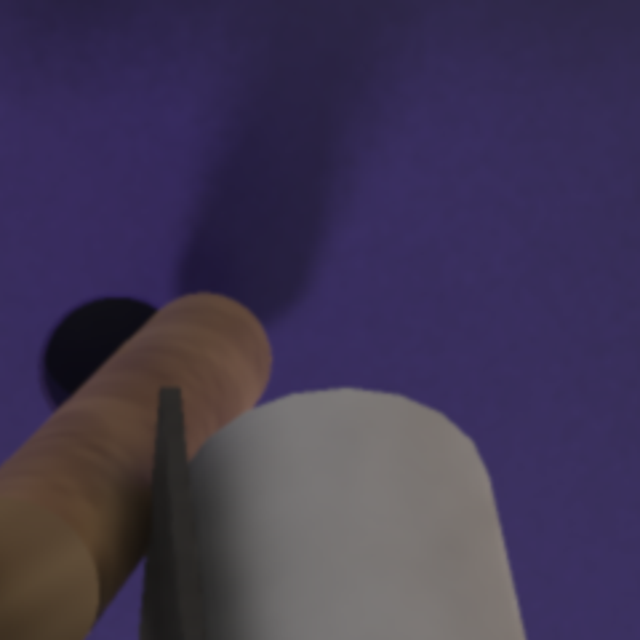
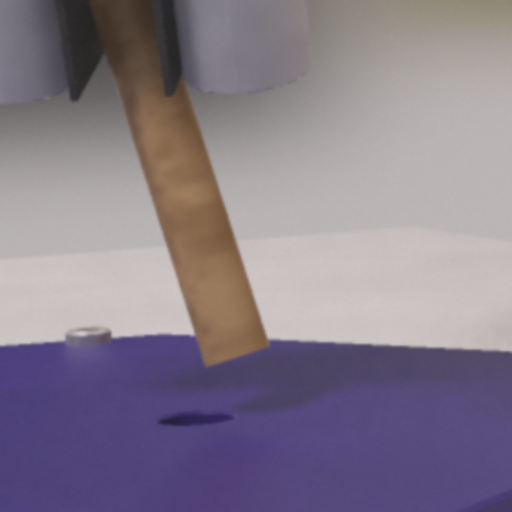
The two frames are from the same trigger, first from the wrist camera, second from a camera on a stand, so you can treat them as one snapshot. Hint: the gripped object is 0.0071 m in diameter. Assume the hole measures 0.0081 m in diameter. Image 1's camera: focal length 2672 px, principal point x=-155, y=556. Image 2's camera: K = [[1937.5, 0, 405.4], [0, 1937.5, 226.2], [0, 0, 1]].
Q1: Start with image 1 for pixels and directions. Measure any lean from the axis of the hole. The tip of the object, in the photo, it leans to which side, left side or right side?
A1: right

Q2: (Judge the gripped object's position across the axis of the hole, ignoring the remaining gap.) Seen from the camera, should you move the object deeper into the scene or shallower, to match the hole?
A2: Deeper

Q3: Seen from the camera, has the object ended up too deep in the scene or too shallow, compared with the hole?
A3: Too shallow

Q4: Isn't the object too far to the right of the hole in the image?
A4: Yes

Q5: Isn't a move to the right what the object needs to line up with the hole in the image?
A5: No

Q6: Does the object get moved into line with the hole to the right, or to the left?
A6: left

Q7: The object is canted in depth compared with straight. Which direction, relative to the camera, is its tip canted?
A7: Away from the camera
